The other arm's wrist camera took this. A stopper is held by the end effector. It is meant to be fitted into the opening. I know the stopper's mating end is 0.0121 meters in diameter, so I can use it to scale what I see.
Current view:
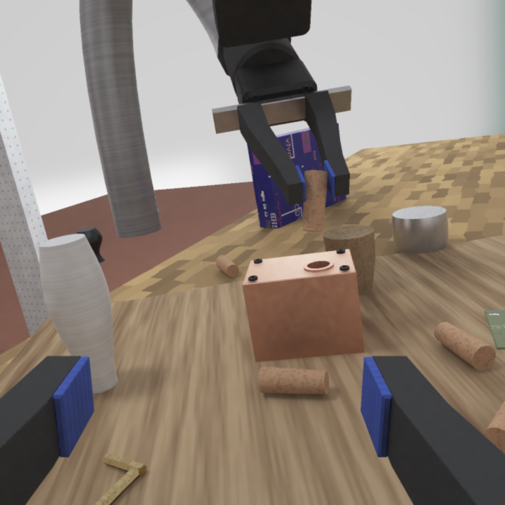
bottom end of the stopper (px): (312, 231)
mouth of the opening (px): (318, 264)
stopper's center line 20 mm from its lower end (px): (314, 194)
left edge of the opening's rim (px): (306, 266)
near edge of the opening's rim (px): (318, 268)
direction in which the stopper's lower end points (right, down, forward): [-0.06, 1.00, 0.00]
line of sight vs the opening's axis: 71°
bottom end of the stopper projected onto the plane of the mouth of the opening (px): (316, 262)
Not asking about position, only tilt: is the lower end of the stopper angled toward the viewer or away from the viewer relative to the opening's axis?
toward
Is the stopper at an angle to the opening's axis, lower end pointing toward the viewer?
yes
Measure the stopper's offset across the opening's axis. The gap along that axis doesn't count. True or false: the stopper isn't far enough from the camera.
False
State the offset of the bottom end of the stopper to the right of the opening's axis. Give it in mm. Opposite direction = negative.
-0.9
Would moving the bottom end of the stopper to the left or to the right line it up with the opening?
right
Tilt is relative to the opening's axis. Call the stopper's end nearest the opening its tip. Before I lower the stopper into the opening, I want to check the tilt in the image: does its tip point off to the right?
No
